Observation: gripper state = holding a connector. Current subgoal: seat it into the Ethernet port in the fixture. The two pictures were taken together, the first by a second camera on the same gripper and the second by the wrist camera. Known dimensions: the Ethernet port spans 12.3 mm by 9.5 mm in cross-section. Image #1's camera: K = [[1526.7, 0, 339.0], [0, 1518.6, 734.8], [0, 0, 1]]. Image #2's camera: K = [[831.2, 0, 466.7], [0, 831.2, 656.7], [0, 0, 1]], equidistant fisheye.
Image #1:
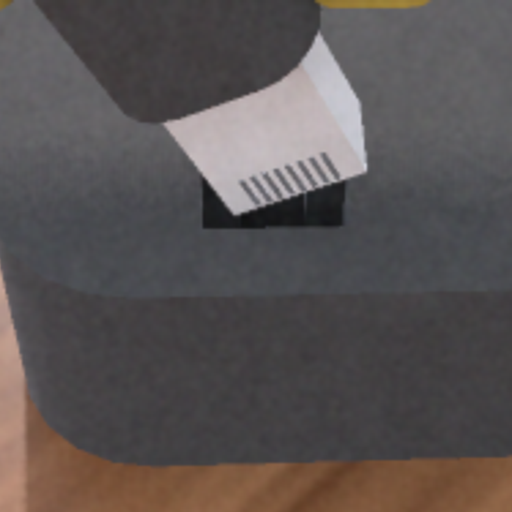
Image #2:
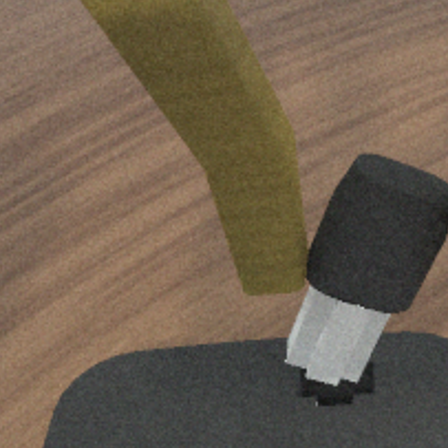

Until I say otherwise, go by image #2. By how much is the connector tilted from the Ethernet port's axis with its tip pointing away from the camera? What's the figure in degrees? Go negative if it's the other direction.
-5
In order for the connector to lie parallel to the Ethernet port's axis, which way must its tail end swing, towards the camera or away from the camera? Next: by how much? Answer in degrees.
Towards, 5°
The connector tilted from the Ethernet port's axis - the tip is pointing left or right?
Left
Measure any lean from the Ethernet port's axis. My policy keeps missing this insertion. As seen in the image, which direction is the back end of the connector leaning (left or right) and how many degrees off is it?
Right, 25 degrees
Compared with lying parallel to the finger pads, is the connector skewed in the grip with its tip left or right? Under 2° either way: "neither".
Left
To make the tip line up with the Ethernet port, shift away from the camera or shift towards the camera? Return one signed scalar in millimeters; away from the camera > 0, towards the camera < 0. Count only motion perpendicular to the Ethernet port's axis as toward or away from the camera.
-0.5
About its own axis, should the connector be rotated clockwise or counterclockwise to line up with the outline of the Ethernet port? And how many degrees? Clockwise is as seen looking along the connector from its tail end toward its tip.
0°
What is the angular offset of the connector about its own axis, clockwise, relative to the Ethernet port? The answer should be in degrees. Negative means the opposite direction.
0
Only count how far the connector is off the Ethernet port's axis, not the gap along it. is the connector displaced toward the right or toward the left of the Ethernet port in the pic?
toward the left
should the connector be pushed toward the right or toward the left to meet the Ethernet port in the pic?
toward the right
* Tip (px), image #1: (297, 161)
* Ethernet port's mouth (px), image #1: (275, 194)
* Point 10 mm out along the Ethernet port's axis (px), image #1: (275, 98)
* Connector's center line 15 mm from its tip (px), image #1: (216, 40)
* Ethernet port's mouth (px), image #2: (335, 379)
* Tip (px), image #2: (322, 361)
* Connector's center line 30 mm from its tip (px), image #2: (396, 200)
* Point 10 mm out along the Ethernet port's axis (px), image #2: (329, 333)
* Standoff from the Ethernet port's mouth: 3.8 mm
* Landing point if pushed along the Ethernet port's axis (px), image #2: (324, 378)
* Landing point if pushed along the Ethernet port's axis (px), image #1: (297, 196)
